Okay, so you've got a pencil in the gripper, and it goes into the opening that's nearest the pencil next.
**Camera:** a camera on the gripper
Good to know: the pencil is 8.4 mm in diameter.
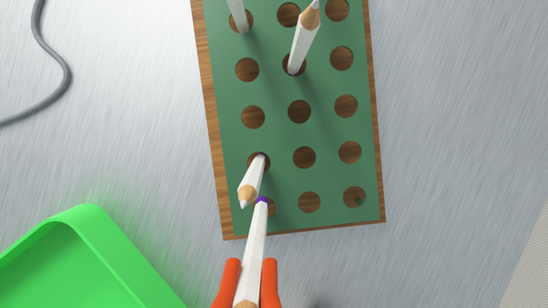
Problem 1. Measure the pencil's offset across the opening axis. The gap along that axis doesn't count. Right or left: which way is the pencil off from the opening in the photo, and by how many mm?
Left, 1.0 mm
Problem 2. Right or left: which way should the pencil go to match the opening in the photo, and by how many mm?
Right, 1.0 mm
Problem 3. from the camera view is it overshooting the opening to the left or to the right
to the left
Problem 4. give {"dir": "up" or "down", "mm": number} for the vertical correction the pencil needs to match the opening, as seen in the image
{"dir": "down", "mm": 4.7}
